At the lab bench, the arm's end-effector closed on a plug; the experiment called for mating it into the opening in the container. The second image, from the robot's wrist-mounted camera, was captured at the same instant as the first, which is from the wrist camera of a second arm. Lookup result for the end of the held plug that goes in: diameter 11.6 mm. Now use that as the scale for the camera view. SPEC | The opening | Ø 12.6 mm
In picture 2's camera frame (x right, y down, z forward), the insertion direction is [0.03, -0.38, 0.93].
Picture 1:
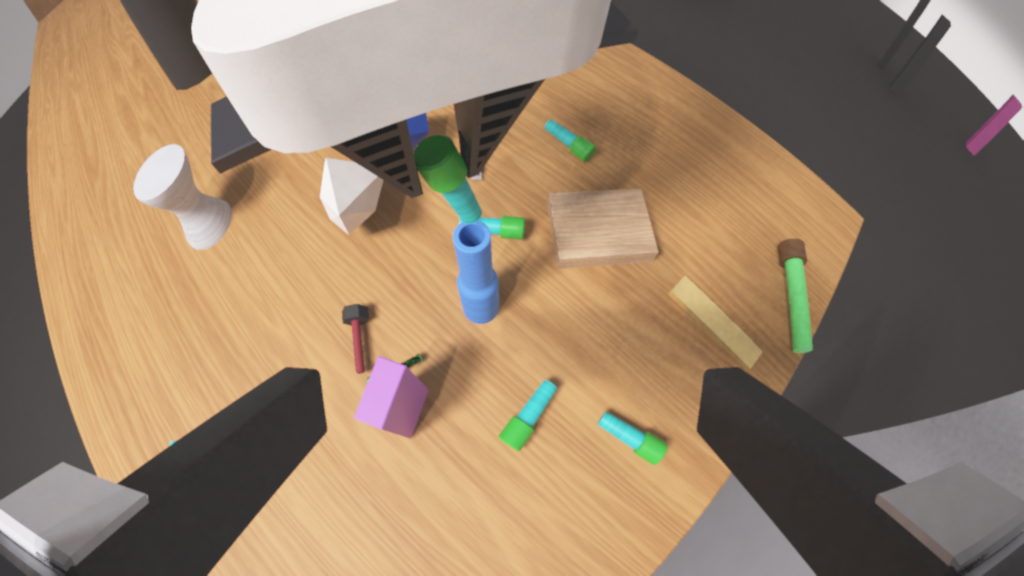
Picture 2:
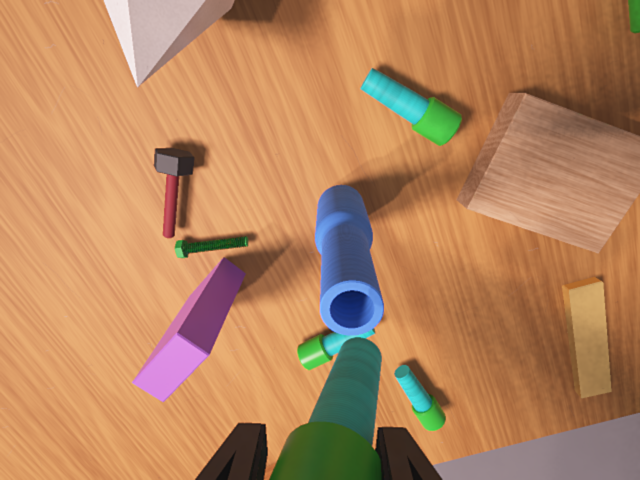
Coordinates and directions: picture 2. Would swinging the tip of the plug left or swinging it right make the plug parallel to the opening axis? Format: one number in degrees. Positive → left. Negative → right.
13
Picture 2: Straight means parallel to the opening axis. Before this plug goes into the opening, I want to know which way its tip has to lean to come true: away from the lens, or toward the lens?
Toward the lens
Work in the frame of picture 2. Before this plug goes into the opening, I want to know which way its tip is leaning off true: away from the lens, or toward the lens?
Away from the lens
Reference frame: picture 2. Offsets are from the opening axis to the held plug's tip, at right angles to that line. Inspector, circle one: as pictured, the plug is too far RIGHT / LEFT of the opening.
Right
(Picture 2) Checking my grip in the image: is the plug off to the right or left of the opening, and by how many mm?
Right, 1 mm
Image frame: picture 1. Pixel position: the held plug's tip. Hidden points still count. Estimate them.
(471, 213)
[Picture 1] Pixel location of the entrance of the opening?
(471, 235)
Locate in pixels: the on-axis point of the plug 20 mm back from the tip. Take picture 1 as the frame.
(455, 189)
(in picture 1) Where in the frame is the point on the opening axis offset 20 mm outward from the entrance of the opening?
(468, 212)
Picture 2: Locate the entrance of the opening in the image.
(352, 309)
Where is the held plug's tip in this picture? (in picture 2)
(360, 355)
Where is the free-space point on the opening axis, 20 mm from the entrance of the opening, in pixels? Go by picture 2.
(357, 357)
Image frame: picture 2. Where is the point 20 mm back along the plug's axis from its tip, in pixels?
(343, 417)
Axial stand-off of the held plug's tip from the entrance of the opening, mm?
19 mm
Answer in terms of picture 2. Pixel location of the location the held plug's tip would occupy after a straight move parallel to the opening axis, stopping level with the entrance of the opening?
(354, 310)
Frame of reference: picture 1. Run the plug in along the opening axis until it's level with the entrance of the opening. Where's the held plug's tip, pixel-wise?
(473, 235)
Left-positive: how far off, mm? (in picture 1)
-1 mm
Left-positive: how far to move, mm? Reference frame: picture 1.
1 mm
